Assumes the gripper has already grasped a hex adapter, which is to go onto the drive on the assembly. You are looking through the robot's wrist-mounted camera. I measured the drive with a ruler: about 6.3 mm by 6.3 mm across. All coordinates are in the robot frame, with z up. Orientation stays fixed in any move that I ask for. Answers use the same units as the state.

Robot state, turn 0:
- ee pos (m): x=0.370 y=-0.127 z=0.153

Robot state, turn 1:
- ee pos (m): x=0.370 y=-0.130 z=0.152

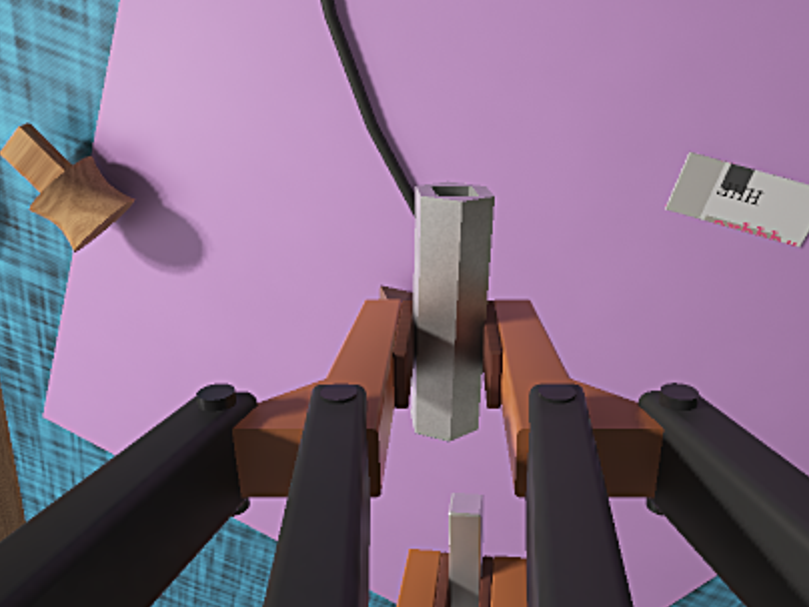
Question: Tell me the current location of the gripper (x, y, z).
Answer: x=0.370 y=-0.130 z=0.152
